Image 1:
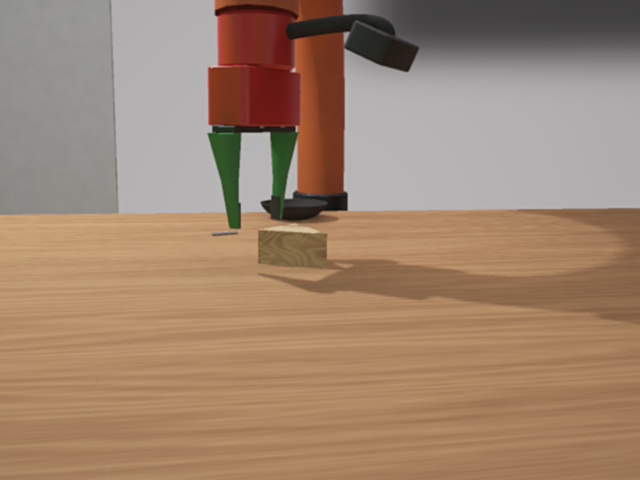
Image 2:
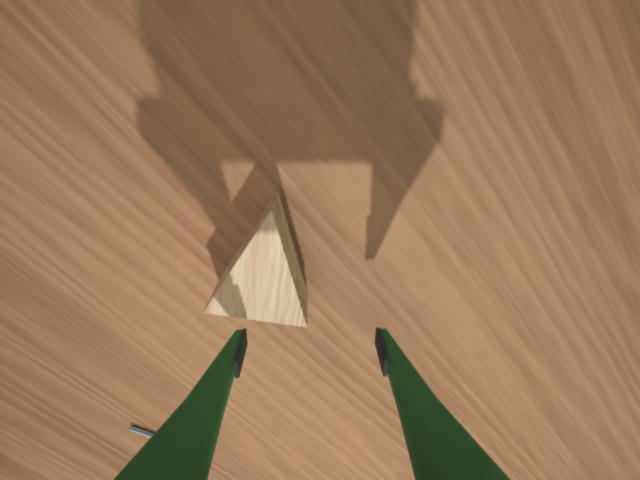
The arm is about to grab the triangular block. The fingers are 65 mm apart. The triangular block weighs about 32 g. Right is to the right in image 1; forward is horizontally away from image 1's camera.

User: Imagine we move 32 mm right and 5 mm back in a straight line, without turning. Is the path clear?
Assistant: Yes.
